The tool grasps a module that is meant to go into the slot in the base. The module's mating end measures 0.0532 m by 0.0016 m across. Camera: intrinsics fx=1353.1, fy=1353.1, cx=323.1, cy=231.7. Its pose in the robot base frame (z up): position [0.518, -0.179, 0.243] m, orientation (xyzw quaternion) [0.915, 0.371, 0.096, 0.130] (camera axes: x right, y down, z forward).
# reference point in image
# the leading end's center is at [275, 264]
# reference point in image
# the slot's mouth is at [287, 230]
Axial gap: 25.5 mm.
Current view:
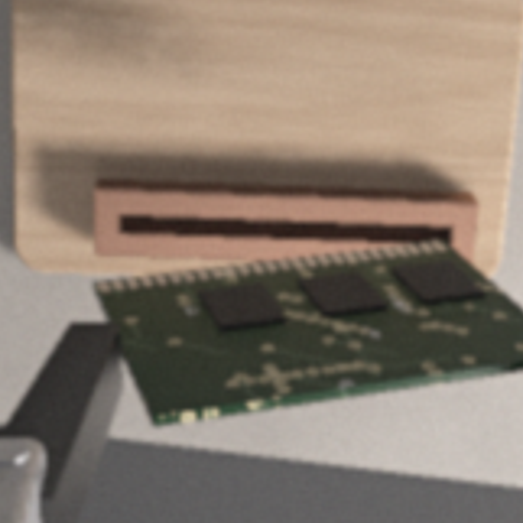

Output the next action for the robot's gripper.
Swing the module's tail end 13 degrees to the left and 5 degrees nearer to the camera, pivoting on its leading end. Roll it 4 degrees clockwise, as seen from its tail end. Shift the module 0.3 cm to the right and 0.3 cm further from the camera. Then push it straight in.

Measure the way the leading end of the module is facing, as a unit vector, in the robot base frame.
[-0.21, -0.14, -0.97]

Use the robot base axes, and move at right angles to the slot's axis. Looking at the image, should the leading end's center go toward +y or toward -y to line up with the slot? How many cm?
0.0 cm

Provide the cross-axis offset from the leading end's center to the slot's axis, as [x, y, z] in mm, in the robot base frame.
[4.3, 0.0, 0.0]

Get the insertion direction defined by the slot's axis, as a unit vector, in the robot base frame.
[0.00, 0.00, -1.00]
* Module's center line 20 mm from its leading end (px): [319, 319]
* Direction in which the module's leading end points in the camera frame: [-0.32, -0.34, 0.89]
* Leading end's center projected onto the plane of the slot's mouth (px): [268, 212]
